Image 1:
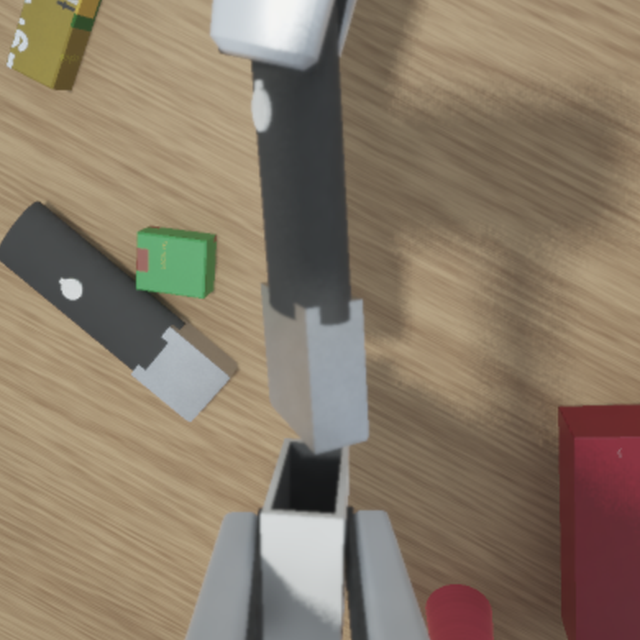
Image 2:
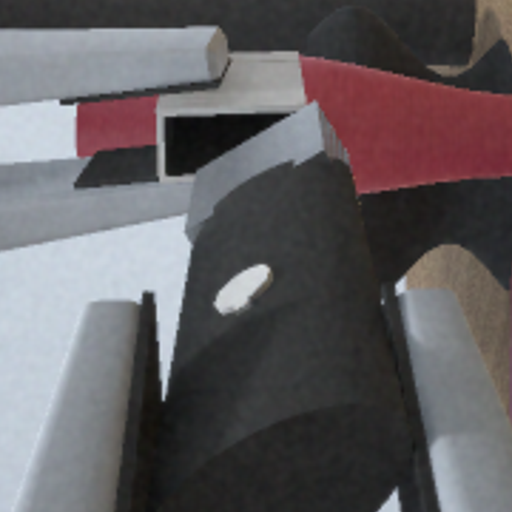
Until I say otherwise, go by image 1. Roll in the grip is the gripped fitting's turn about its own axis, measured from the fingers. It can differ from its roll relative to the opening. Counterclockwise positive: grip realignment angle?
-29°
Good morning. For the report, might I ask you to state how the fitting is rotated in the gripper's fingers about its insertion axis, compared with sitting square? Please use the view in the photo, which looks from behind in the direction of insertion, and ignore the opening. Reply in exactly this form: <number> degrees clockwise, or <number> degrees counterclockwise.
29 degrees counterclockwise
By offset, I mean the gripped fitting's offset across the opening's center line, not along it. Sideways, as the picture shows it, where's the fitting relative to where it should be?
Too far right
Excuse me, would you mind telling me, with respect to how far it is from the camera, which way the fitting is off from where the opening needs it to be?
Too far from the camera
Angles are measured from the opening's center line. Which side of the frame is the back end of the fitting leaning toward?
Left
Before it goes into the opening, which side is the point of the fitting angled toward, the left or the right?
It's angled toward the right.
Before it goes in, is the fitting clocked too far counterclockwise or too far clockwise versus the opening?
counterclockwise
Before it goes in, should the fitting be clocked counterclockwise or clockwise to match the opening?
clockwise
